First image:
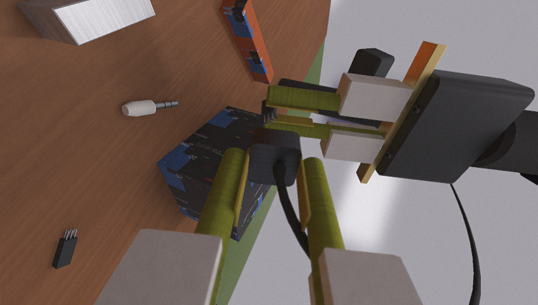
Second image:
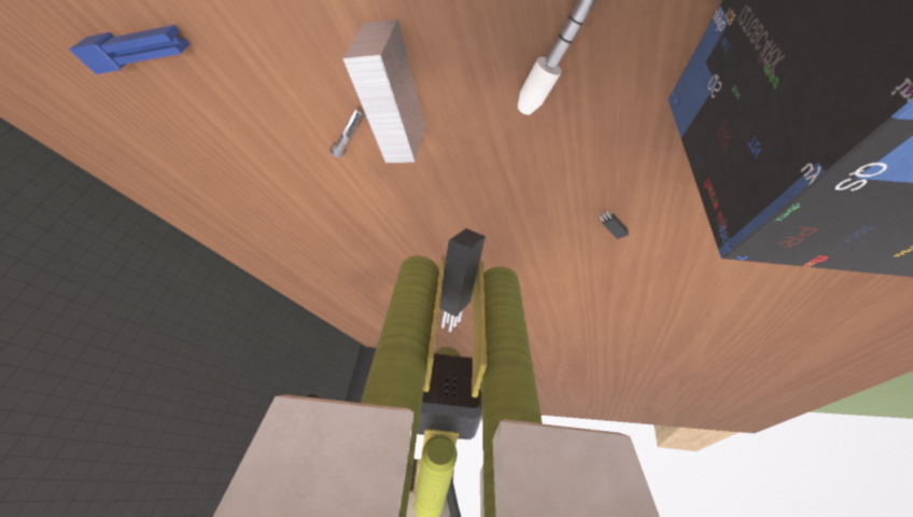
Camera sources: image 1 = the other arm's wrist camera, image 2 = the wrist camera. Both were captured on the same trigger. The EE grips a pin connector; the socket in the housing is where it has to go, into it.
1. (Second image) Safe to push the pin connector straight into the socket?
Not yet. Swing the pin connector's rear end 3° to the near side, pivoting on its tip. Twist it 29° counterclockwise, as seen from its rear end. Move the pin connector 3.8 mm right and 6.3 mm to the near side. Then slide it straight in.
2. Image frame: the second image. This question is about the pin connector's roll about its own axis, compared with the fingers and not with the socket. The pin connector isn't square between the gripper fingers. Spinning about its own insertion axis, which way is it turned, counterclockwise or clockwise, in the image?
clockwise
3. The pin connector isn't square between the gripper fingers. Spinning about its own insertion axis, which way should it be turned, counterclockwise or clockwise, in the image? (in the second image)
counterclockwise
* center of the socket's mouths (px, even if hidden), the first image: [279, 148]
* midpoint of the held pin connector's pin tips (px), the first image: [269, 121]
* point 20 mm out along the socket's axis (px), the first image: [279, 129]
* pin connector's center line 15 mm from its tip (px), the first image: [269, 111]
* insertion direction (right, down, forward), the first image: [-0.05, 0.60, -0.80]
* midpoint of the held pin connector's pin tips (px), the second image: [450, 323]
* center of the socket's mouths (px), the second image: [451, 386]
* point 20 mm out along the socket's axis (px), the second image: [459, 347]
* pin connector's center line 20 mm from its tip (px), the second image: [461, 270]
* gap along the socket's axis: 22.1 mm
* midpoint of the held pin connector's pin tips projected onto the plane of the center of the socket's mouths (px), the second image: [442, 368]
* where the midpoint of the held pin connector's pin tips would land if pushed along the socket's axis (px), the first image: [267, 141]
